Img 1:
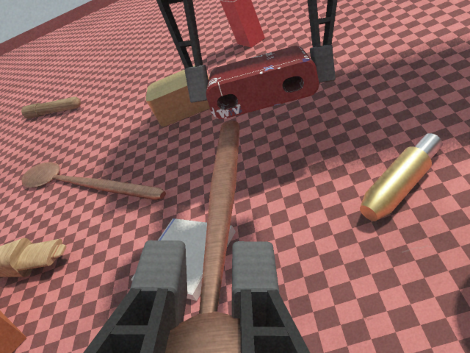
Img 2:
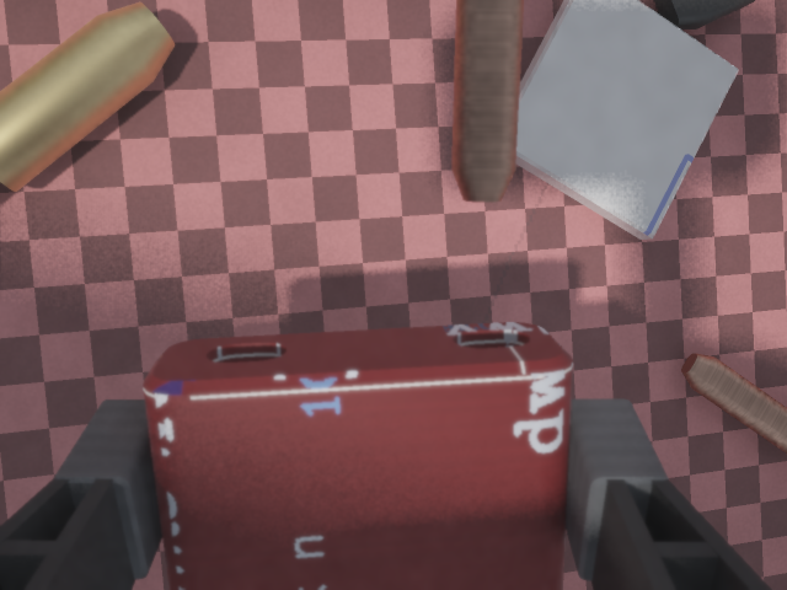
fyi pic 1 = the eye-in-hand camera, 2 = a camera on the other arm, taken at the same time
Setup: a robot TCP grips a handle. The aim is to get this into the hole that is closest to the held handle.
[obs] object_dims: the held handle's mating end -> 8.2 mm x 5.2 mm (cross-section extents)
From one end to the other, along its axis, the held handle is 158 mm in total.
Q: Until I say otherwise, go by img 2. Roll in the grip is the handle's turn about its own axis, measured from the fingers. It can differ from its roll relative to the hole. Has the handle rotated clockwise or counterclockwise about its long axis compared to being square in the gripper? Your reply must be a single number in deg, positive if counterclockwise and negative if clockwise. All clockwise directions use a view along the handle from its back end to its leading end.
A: 13.3

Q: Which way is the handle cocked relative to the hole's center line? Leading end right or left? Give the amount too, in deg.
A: Left, 1.8°

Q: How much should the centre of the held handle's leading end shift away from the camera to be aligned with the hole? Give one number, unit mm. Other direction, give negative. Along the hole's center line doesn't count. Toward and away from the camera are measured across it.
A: -5.1

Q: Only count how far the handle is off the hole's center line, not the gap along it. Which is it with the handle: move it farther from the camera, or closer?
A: Move it closer to the camera, 5.1 mm.

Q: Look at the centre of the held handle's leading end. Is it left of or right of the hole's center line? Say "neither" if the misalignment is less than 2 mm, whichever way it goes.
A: neither
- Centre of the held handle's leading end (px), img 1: (230, 124)
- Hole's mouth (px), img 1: (227, 102)
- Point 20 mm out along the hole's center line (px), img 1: (226, 115)
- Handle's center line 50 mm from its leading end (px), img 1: (224, 173)
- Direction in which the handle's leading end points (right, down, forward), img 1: [0.03, -0.45, 0.89]
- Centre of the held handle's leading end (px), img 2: (482, 200)
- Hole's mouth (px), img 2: (491, 338)
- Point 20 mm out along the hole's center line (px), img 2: (493, 183)
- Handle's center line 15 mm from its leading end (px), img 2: (486, 79)
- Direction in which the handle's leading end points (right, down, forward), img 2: [-0.01, 0.96, 0.27]
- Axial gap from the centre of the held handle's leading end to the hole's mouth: 17.3 mm
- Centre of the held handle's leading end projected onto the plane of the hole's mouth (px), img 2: (481, 326)
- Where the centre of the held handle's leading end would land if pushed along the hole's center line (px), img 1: (231, 112)
